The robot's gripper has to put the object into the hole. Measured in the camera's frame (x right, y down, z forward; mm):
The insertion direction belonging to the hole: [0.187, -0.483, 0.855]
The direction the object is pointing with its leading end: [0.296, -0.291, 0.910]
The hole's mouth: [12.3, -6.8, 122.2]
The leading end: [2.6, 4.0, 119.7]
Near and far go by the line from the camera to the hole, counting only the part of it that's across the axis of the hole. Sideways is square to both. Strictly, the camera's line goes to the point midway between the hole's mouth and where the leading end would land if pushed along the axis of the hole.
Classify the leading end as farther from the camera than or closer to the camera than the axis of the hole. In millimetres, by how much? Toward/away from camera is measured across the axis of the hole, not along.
Farther, 9.7 mm

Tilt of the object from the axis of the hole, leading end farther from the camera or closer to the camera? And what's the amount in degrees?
Farther, 9.6°

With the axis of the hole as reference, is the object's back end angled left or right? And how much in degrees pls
Left, 8.8°

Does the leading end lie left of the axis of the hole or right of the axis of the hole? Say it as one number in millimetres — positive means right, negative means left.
-6.3
